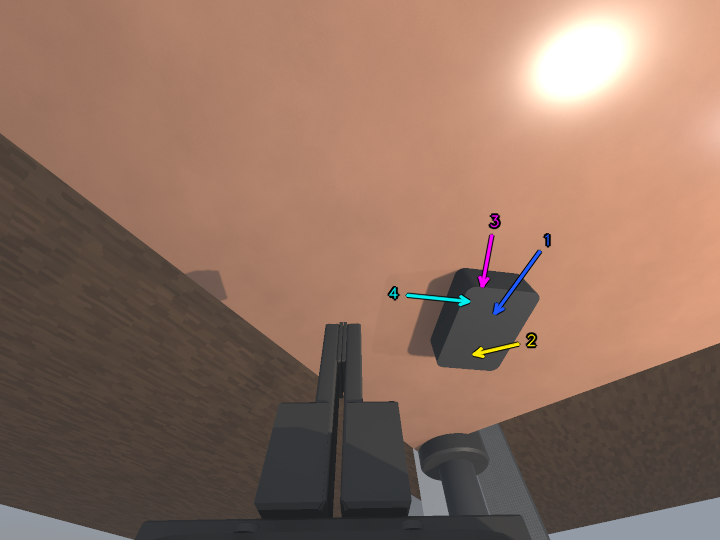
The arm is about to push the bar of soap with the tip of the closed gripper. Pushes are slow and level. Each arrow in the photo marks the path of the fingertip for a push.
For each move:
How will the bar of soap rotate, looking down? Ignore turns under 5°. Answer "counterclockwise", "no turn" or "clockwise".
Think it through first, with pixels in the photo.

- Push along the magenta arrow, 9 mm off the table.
Center of mass: [478, 322]
Path: [491, 235] to [482, 285]
The line of the push goes through the center of mass.
That leaves almost no lever to turn it.
Answer: no turn
